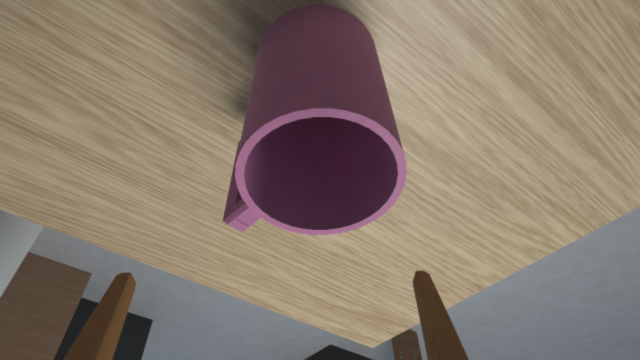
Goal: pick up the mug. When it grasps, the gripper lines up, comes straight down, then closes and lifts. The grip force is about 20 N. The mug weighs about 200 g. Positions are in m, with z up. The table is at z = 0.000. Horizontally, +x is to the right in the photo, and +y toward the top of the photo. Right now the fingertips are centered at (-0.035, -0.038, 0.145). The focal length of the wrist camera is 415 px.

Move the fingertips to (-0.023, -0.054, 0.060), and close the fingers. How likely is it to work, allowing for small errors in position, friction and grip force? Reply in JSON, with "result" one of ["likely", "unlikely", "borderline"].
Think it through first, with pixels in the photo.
Open fingertips: (225, 143) and (401, 144)
Their height above the table: 0.060 m
Way in: clear.
The fingers overlap it by 0.037 m from their tips.
Width at the pads: 0.066 m
Once gripped, the pads press on it about 10° from head-on.
Weight: about 200 g
Center of mass: (309, 114), 0.008 m horizontally from the middle of where it's gripped
The pads can hold that.
Answer: {"result": "likely"}

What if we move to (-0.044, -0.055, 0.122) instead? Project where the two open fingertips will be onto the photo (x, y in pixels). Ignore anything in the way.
(143, 250) and (371, 249)

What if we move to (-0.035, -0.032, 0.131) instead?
(141, 227) and (408, 227)

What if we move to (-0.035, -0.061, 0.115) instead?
(175, 246) and (390, 246)

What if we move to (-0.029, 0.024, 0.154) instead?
(50, 127) and (506, 129)
